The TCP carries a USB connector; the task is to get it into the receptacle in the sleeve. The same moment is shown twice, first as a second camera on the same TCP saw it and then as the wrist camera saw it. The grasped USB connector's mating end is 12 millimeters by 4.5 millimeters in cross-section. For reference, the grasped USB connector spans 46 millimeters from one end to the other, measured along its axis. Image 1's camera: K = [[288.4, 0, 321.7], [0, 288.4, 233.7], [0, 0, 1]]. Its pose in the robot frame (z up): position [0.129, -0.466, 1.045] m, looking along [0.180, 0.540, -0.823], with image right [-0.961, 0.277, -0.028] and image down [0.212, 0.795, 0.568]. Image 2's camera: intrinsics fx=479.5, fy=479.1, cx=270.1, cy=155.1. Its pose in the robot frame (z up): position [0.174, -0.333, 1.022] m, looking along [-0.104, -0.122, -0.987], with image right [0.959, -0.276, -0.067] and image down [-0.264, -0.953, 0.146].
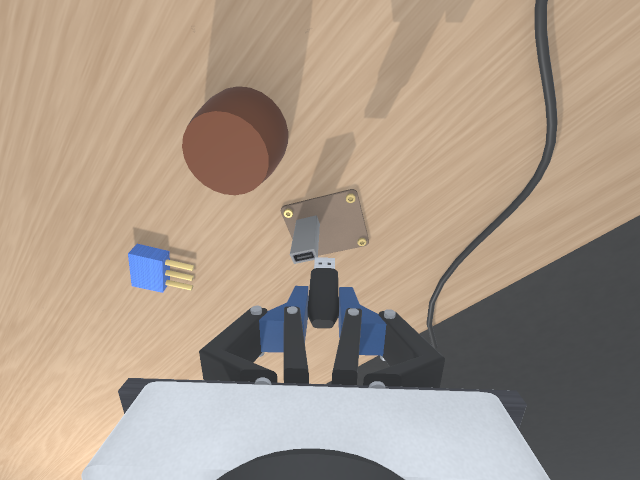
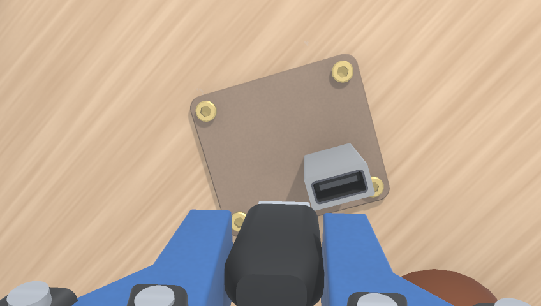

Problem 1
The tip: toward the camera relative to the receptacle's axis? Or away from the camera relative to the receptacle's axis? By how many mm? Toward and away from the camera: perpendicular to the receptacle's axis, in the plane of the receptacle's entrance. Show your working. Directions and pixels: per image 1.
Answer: Image 1: tip at [324, 260], receptacle at [303, 256]
Image 2: tip at [284, 210], receptacle at [339, 186]
Let g be the gap along the axis, d the offset away from image 1's camera, and s the offset to the right in image 1
s ≈ 13.1 mm
In image 1 it looks 0.6 mm out along the axis: 0.63 g + 0.77 d - 0.04 s = 0.6
In image 2 it looks 1.0 mm out along the axis: 0.22 g - 0.88 d - 0.41 s = 1.0
Solving: g = 8.1 mm, d = -5.2 mm
Answer: toward, 5.2 mm
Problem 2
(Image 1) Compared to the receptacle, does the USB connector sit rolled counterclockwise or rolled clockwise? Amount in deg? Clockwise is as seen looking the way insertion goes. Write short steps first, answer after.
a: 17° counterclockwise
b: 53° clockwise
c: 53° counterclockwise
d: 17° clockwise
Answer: Across its tip, its midline runs from [314, 260] to [334, 260]
Matched to the receptacle, that would run from [315, 262] to [334, 258]
So it's rolled about 17° clockwise
Answer: d
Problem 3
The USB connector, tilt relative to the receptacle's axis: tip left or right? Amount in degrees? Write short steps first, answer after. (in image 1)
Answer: Tip at [324, 260]
30 mm back along its center line: [323, 297]
If it were straight, that would be at [323, 297]
The difference has a component of 0.0 px left
At about 1.95 px/mm, that's 0.0 / 1.95 = 0.0 mm
Its rear end leans asin(0.0 / 30) = 0° that way
Answer: 0°
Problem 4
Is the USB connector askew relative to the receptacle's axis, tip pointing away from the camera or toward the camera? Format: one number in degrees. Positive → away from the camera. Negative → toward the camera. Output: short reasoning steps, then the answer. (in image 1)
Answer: If it were straight, the USB connector would be seen about 40° from end-on
It's seen about 40° from end-on
Its rear end leans 40 - 40 = 0°
Answer: 0
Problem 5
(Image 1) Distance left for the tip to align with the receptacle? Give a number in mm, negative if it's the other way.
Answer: 13.1
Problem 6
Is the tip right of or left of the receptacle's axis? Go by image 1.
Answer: right
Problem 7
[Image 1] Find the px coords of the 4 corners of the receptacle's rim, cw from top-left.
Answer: [293, 255], [311, 251], [314, 257], [295, 261]
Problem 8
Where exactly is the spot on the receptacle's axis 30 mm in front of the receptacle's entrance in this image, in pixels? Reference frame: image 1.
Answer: [299, 291]
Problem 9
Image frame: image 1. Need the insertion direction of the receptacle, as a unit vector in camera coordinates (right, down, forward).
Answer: [0.03, -0.57, 0.82]
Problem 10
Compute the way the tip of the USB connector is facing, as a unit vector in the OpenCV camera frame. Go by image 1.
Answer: [0.03, -0.57, 0.82]
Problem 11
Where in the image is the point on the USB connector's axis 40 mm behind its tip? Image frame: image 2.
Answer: [273, 278]
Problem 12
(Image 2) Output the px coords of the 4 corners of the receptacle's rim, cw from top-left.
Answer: [312, 184], [361, 171], [366, 189], [317, 202]
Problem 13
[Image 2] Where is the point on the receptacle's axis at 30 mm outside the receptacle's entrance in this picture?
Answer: [351, 220]
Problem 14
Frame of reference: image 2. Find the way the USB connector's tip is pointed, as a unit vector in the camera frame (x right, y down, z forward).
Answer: [0.07, -0.15, 0.99]
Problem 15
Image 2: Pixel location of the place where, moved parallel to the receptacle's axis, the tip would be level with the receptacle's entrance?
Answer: [285, 202]
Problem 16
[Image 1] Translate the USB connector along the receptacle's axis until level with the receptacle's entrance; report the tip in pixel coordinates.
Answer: [325, 251]
